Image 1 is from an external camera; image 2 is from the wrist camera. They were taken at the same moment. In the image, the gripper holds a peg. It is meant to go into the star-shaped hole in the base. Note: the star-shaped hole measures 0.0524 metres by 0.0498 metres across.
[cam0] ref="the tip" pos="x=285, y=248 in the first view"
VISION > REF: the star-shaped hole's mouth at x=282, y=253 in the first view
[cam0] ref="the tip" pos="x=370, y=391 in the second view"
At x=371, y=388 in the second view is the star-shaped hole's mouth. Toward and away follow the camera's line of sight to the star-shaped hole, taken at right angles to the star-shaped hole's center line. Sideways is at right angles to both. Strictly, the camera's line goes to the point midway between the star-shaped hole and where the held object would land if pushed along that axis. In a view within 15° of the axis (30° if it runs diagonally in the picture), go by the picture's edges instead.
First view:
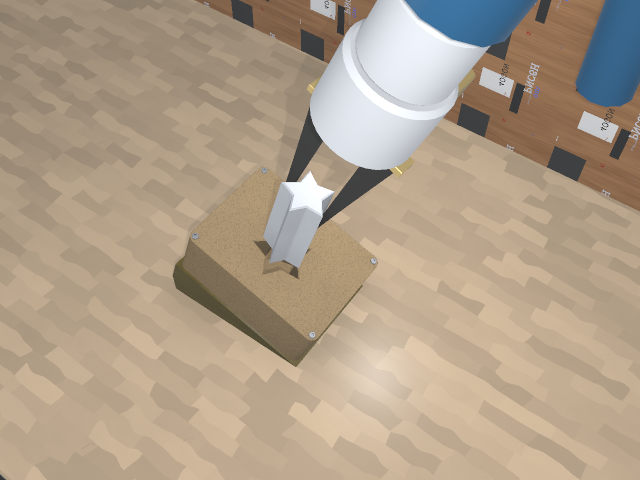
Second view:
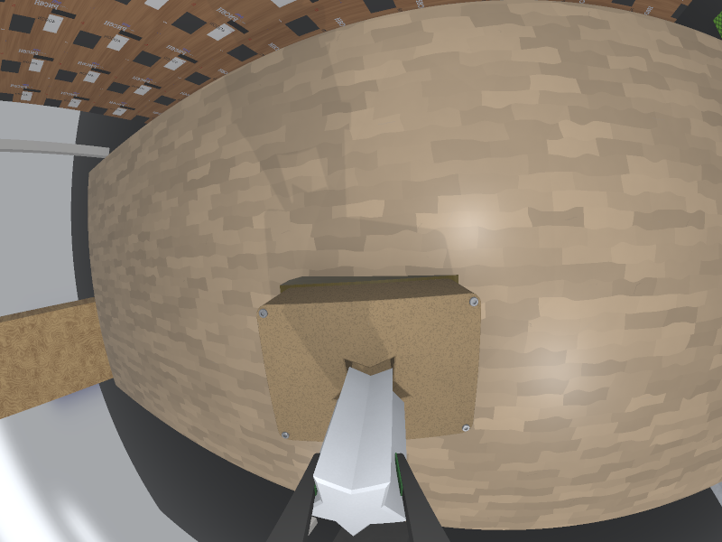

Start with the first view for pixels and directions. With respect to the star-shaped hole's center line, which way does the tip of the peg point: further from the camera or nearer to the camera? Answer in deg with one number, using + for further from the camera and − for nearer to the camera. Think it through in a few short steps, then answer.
Tip at x=285, y=248
50 mm back along its center line: x=296, y=221
If it were straight, that would be at x=299, y=223
The difference has a component of 0.5 px further from the camera
At about 1.03 px/mm, that's 0.5 / 1.03 = 0.5 mm
Its back end leans asin(0.5 / 50) = 1° that way, so its tip points nearer to the camera
Answer: -1
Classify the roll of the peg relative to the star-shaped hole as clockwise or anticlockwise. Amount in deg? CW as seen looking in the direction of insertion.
3° clockwise
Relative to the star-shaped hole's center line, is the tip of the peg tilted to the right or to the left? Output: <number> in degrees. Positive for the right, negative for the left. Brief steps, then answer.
Tip at x=285, y=248
50 mm back along its center line: x=296, y=221
If it were straight, that would be at x=299, y=223
The difference has a component of 3.6 px to the left
At about 1.2 px/mm, that's 3.6 / 1.2 = 3.0 mm
Its back end leans asin(3.0 / 50) = 3° that way, so its tip points to the right
Answer: 3
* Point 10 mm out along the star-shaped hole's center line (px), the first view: x=284, y=248
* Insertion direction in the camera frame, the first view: [-0.27, 0.43, 0.86]
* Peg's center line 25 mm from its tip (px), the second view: x=367, y=413
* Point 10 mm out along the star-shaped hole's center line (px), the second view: x=371, y=396
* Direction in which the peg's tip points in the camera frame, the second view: [0.10, -0.09, 0.99]
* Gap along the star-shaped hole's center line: 7.9 mm
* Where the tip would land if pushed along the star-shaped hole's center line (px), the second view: x=370, y=385
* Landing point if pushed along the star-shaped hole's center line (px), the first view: x=283, y=251
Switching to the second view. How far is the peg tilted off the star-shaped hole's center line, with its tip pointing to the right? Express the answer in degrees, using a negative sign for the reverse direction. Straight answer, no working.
3
